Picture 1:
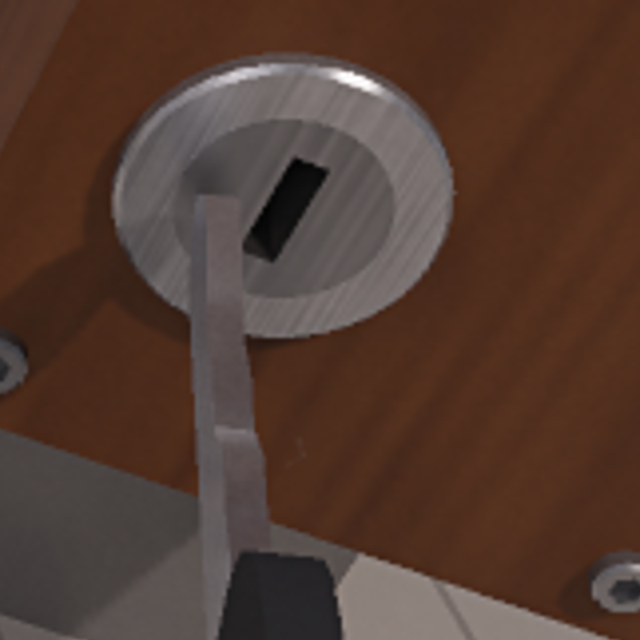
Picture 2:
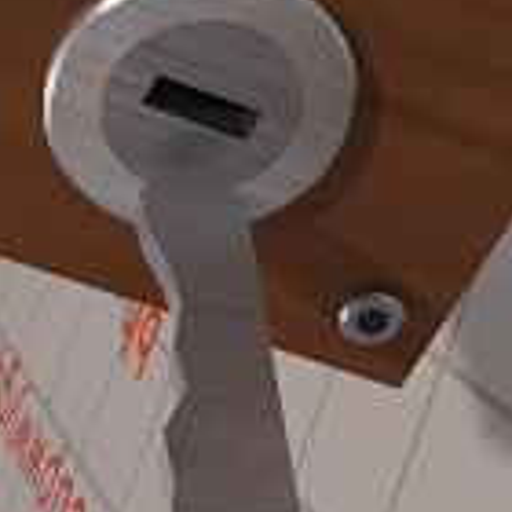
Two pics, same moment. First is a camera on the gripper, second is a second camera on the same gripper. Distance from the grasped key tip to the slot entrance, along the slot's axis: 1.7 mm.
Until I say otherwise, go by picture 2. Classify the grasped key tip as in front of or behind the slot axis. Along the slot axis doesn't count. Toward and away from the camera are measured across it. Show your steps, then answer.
Picture 2: leading end at (183, 181), slot at (202, 107)
Picture 1: leading end at (211, 211), slot at (283, 210)
Let g be the gap along the axis, d the offset away from picture 2's camera, and s the offset to the right in picture 2
s ≈ -2.0 mm
In picture 2 it looks 4.2 mm out along the axis: 0.57 g + 0.82 d + 0.01 s = 4.2
In picture 1 it looks -4.1 mm across the axis (right is positive): -1.0 d + 0.07 s = -4.1
Solving: g = 1.7 mm, d = 4.0 mm
Answer: behind
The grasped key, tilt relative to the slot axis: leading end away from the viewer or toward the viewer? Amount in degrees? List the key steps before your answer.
If it were straight, the grasped key would be seen about 37° from end-on
It's seen about 36° from end-on
Its rear end leans 37 - 36 = 1° toward the viewer, so its leading end points away from the viewer
Answer: 1° away
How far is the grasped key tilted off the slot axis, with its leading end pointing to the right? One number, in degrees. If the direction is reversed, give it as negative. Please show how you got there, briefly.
Leading end at (183, 181)
20 mm back along its center line: (212, 406)
If it were straight, that would be at (224, 406)
The difference has a component of 12.2 px to the left
At about 18.72 px/mm, that's 12.2 / 18.72 = 0.7 mm
Its rear end leans asin(0.7 / 20) = 2° that way, so its leading end points to the right
Answer: 2
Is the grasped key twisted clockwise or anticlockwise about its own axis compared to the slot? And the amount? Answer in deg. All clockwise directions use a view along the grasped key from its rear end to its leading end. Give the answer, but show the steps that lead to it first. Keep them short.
Across its leading end, its midline runs from (167, 179) to (199, 182)
Matched to the slot, that would run from (168, 175) to (198, 186)
So it's rolled about 17° anticlockwise
Answer: 17° anticlockwise
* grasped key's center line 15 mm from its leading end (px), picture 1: (224, 387)
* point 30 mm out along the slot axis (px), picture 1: (334, 623)
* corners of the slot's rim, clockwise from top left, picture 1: (293, 155), (330, 169), (274, 263), (237, 249)
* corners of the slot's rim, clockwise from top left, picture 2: (157, 73), (263, 112), (245, 141), (140, 103)
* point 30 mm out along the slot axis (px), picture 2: (276, 458)
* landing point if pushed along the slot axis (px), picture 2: (180, 165)
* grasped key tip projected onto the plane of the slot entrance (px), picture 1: (210, 193)
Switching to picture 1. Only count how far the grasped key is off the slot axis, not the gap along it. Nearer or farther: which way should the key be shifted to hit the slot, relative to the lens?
Farther
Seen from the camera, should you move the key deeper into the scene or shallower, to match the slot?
Deeper
